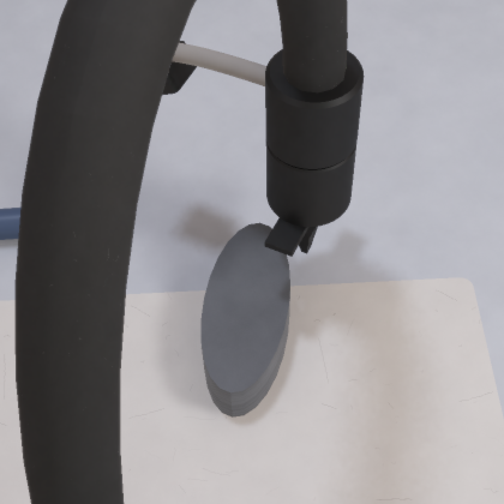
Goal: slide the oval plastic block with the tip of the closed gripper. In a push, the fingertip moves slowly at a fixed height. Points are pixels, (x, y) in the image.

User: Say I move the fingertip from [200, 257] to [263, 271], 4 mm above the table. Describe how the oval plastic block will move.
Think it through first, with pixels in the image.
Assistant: In the image, it goes mostly right.
The center of mass is at [246, 316]. Projected to the push's height, it's at [247, 326].
The push's line passes above the center of mass.
Pushing right, above the center of mass, turns it clockwise.
Answer: It slides, and turns clockwise by about 20° (seen from above).
